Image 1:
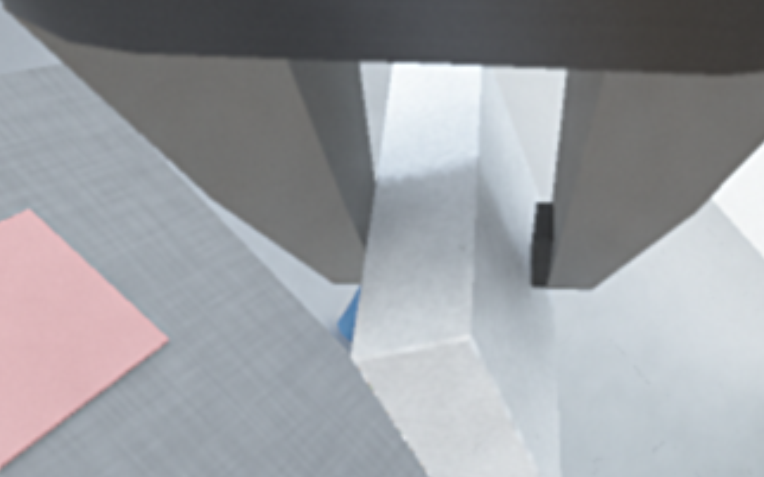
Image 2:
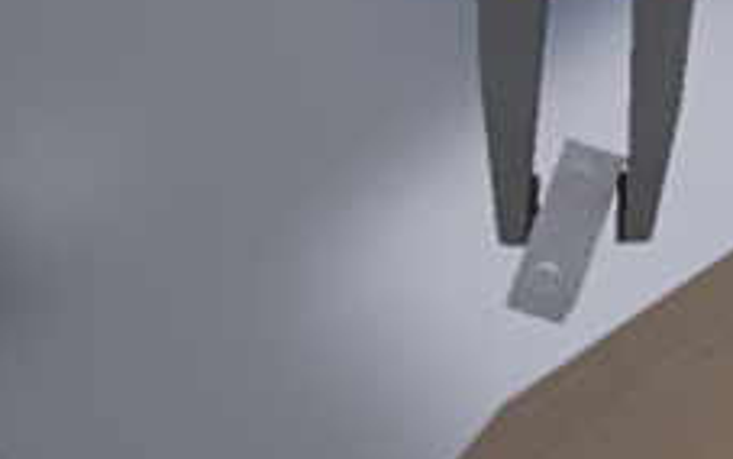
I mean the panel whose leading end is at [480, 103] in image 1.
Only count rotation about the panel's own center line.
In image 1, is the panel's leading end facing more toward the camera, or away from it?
away

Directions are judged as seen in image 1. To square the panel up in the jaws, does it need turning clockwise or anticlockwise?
clockwise

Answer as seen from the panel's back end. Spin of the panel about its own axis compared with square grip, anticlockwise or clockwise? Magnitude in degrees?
18° anticlockwise

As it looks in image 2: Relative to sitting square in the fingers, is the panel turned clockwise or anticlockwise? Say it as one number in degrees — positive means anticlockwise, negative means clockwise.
-18

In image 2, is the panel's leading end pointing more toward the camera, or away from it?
toward

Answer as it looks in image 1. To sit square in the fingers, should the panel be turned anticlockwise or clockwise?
clockwise
